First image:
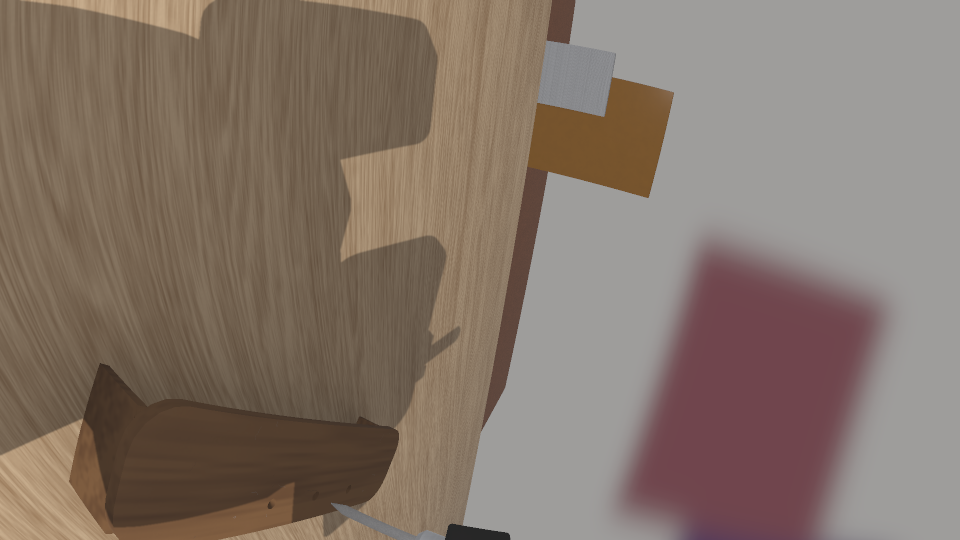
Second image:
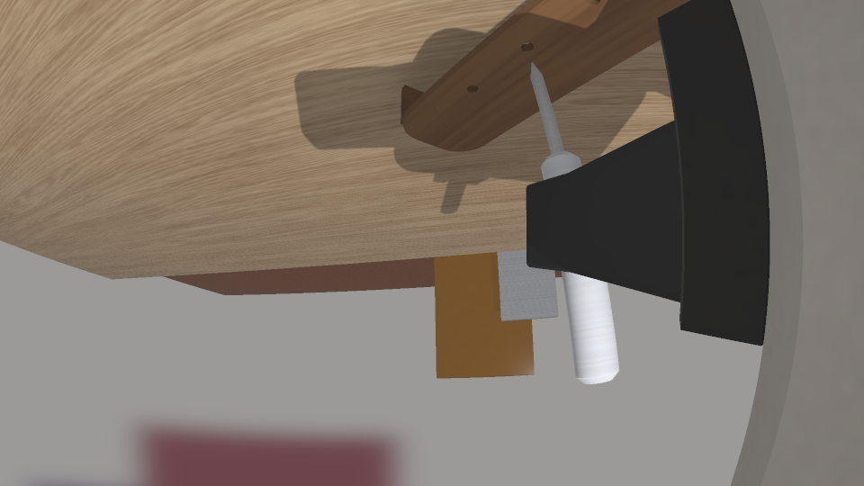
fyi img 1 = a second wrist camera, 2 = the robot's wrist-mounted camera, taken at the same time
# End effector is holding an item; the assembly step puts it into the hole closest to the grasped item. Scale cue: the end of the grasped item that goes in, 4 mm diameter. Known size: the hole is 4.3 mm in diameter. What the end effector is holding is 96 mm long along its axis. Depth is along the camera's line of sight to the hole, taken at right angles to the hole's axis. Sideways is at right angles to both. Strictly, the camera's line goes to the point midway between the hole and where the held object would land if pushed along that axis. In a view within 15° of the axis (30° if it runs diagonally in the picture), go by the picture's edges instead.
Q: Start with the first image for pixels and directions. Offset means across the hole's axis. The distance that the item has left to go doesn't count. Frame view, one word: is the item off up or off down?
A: up

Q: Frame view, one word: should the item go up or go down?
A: down
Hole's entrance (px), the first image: [315, 496]
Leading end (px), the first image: [331, 503]
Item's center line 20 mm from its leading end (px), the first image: [377, 525]
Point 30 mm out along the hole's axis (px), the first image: [382, 534]
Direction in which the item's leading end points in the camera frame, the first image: [-0.94, -0.21, 0.28]
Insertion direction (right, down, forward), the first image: [-0.92, -0.28, 0.28]
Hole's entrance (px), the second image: [527, 47]
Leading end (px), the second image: [532, 63]
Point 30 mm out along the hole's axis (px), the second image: [543, 118]
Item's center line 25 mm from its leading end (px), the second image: [551, 126]
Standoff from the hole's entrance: 7.1 mm
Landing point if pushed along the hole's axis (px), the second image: [528, 48]
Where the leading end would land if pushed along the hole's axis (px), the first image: [316, 494]
